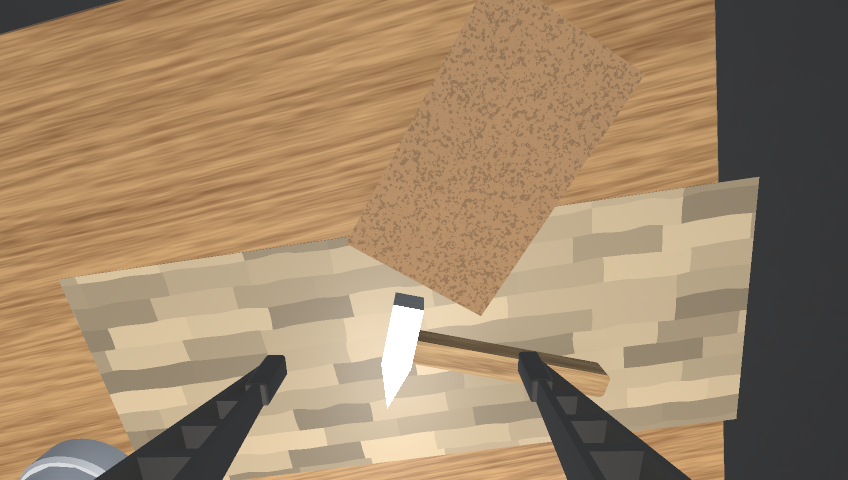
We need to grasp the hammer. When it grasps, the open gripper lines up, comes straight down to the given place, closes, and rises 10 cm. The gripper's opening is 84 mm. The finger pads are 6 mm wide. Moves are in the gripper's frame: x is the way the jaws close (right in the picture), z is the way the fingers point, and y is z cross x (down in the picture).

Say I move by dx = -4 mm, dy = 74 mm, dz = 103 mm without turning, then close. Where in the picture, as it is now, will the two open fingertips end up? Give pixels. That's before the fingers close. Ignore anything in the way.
(348, 368) and (467, 367)

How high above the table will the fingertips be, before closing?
31 mm

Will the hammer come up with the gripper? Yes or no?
No
